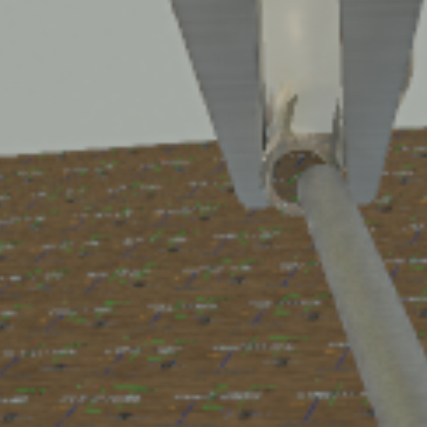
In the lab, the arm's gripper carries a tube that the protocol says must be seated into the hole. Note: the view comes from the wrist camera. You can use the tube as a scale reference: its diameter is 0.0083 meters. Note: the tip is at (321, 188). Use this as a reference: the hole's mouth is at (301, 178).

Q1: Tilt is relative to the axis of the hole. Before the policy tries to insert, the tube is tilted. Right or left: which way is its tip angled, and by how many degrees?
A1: Left, 9 degrees
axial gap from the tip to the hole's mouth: 3 mm
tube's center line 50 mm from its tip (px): (363, 293)
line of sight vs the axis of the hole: 24°
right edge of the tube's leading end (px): (345, 191)
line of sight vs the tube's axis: 18°
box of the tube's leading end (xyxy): [296, 164, 345, 211]
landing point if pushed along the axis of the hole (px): (322, 181)
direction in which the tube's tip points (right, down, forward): [-0.18, -0.36, 0.91]
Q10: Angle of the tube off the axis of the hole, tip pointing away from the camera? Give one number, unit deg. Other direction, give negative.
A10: 9
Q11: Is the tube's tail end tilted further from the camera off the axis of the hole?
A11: no
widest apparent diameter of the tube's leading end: 50 px
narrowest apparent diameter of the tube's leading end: 47 px
